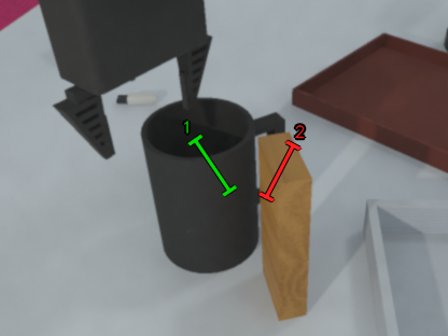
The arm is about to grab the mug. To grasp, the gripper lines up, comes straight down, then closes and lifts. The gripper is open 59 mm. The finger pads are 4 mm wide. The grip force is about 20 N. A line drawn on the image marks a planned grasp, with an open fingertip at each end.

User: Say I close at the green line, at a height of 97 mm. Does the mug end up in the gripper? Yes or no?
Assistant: Yes
